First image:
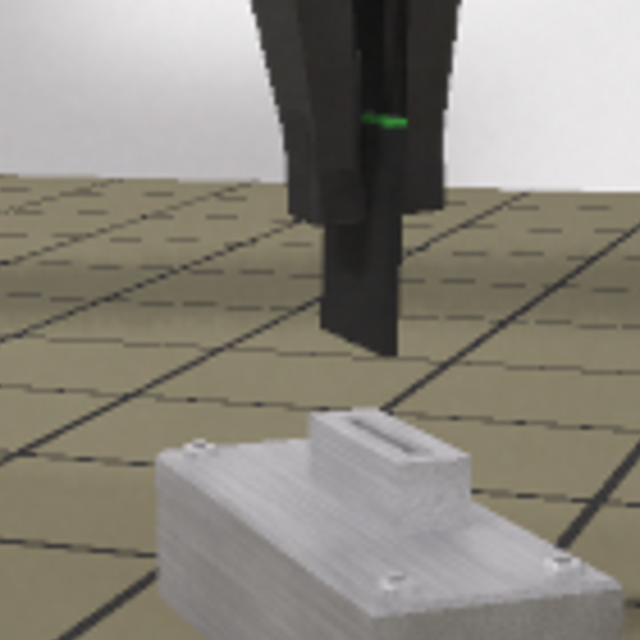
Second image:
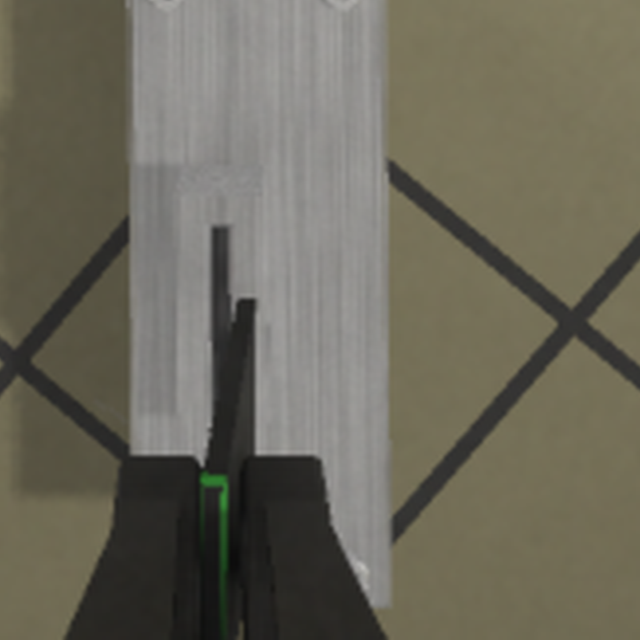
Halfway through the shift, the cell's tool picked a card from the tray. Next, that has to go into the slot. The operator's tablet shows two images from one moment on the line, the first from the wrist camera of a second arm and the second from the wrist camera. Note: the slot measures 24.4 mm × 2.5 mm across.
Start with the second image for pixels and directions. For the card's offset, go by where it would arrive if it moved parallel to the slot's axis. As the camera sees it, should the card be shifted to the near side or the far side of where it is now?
the near side
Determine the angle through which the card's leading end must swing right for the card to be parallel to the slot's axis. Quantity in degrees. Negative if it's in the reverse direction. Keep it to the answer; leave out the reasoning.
-2.3
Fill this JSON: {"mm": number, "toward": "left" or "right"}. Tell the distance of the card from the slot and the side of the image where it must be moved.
{"mm": 3.9, "toward": "left"}
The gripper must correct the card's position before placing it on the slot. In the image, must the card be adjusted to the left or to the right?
To the left
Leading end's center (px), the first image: (357, 343)
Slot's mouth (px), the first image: (386, 434)
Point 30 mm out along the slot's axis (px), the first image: (387, 222)
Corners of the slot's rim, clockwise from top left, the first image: (345, 417), (361, 416), (430, 452), (414, 454)
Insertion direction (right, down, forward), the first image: [0.02, 0.98, 0.21]
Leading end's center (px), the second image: (246, 404)
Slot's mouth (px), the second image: (220, 328)
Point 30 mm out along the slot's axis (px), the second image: (198, 484)
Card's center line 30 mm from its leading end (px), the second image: (214, 603)
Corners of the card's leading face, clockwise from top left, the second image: (237, 297), (256, 298), (254, 511), (235, 509)
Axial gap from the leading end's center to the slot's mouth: 13.0 mm
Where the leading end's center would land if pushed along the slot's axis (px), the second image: (251, 343)
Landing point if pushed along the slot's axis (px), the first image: (357, 434)
